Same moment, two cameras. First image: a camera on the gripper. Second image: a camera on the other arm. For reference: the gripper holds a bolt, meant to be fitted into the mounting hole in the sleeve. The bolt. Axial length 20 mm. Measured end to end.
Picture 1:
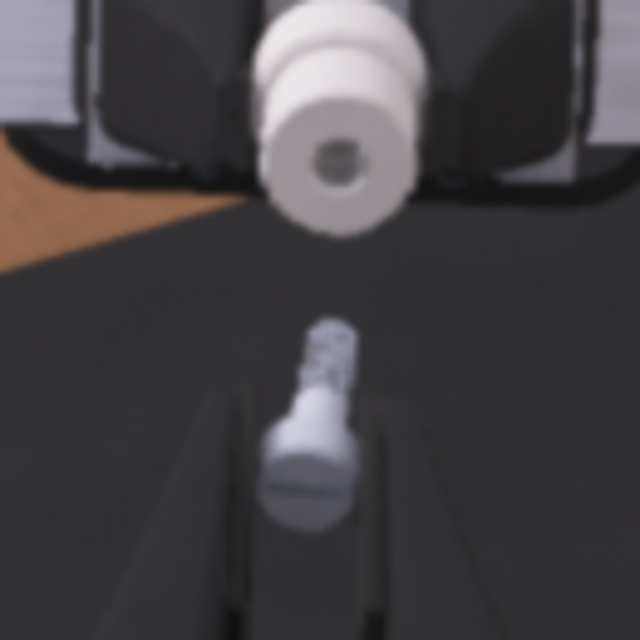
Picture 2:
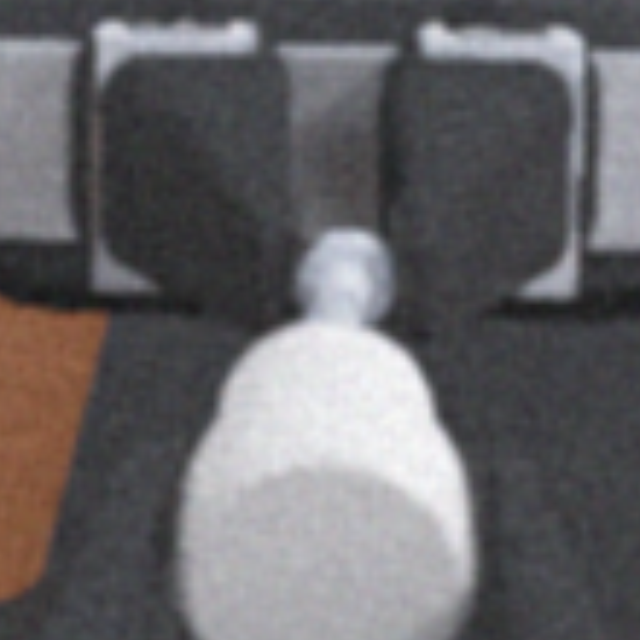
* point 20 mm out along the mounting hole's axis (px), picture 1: (337, 258)
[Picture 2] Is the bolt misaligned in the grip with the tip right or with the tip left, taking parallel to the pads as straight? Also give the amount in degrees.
6 degrees left
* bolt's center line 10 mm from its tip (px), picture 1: (319, 413)
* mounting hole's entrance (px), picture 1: (338, 166)
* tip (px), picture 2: (326, 338)
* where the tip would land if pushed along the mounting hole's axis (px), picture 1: (335, 212)
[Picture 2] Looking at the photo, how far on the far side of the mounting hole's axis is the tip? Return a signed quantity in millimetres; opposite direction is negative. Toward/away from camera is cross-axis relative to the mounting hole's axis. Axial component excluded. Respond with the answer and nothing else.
4
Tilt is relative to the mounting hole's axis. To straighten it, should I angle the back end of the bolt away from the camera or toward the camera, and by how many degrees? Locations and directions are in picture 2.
Toward the camera, 6 degrees
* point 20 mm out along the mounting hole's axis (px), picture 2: (325, 311)
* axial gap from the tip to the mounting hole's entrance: 26 mm
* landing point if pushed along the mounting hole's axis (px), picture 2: (326, 483)
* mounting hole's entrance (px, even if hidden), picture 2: (325, 420)
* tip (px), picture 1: (333, 341)
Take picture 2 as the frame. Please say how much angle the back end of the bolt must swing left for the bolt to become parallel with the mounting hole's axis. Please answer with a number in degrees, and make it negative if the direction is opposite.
5
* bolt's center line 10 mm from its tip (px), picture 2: (338, 305)
